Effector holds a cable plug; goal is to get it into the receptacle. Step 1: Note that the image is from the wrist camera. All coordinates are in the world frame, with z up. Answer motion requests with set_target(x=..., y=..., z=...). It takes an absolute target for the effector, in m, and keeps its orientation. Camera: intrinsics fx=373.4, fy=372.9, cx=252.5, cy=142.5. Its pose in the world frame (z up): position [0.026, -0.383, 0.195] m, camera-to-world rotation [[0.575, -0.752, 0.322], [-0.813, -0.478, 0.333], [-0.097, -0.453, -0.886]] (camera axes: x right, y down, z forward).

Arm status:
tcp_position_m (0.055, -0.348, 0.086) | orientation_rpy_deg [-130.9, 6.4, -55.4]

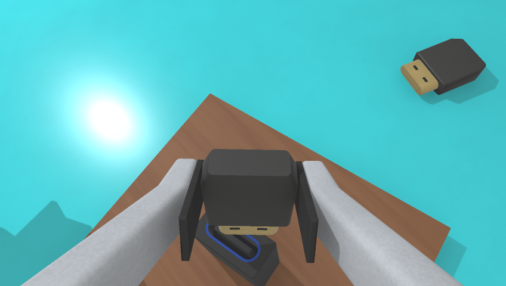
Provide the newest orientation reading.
[-130.9, 6.4, -55.4]

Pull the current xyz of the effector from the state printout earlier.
(0.055, -0.348, 0.086)

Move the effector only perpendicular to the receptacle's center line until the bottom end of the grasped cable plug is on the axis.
set_target(x=0.049, y=-0.343, z=0.086)
